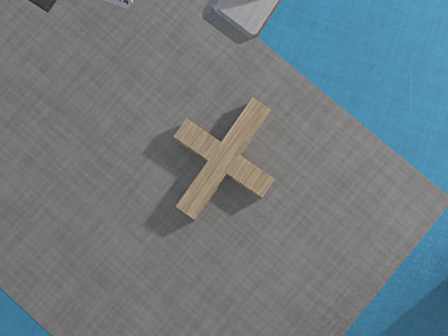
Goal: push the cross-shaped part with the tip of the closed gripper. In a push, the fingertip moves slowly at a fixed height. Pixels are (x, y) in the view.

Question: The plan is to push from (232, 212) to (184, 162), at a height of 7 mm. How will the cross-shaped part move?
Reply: It slides, and turns clockwise by about 40° (seen from above).
